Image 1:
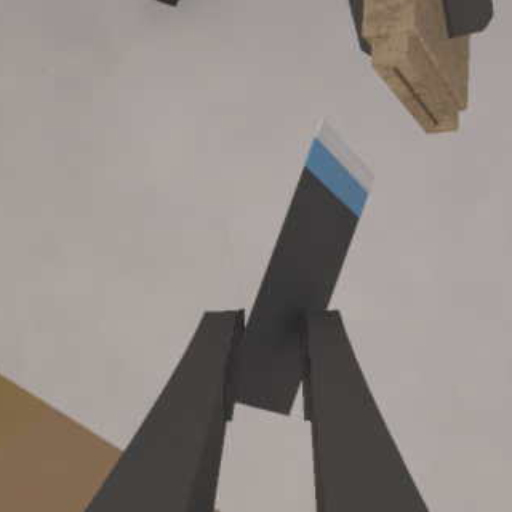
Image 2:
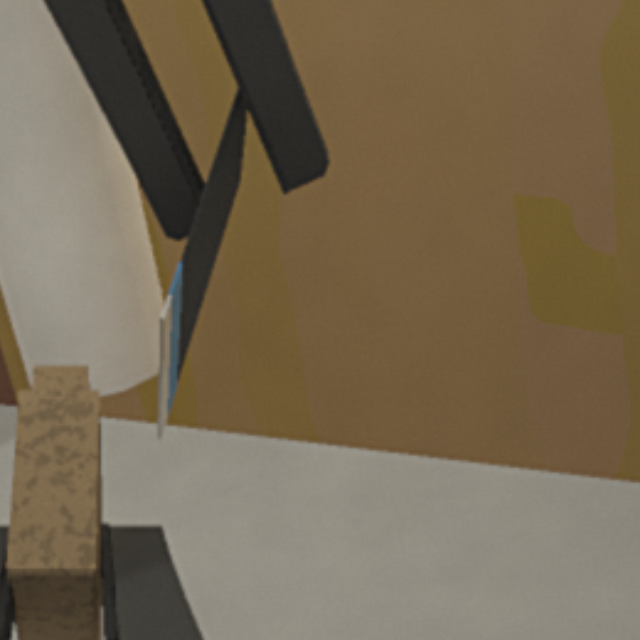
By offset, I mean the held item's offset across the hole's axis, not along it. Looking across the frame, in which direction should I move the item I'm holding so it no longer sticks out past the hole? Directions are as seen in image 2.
To the left.

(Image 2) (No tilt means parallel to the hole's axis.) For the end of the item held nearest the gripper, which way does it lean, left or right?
right

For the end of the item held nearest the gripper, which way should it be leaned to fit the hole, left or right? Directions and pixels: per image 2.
left

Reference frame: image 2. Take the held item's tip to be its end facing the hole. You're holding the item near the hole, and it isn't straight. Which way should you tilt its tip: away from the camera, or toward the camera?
toward

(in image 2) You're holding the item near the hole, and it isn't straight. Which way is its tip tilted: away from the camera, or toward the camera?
away

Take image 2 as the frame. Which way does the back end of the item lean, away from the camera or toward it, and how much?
Toward the camera, 5 degrees.

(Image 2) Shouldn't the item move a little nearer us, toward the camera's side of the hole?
No
